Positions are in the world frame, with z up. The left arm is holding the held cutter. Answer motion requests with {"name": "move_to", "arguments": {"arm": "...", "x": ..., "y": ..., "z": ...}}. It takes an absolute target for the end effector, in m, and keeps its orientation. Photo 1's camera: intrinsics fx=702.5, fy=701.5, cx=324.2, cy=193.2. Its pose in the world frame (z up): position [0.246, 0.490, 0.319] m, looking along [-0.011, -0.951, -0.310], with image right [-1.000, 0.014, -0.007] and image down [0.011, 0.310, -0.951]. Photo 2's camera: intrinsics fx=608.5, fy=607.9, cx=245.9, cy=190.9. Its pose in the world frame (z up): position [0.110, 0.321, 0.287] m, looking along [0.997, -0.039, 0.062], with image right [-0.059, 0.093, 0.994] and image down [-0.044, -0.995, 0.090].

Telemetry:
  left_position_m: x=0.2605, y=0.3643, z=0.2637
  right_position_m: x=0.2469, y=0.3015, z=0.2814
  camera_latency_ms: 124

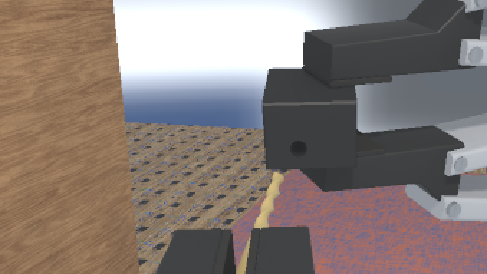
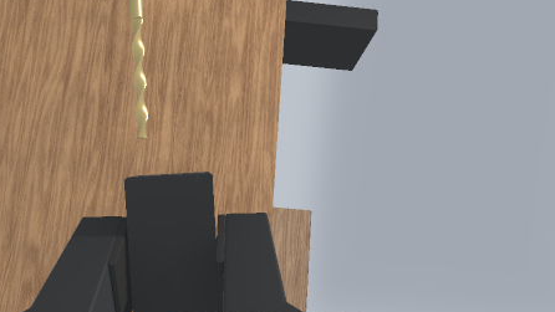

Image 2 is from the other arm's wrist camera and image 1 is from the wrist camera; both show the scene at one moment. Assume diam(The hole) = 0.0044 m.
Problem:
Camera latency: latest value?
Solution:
124 ms
